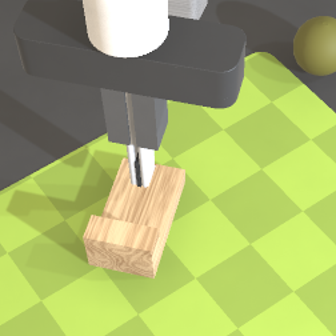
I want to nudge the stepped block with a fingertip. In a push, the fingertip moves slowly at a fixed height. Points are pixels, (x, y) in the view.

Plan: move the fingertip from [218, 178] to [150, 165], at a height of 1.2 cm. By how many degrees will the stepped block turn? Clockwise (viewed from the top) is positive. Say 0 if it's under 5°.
-28
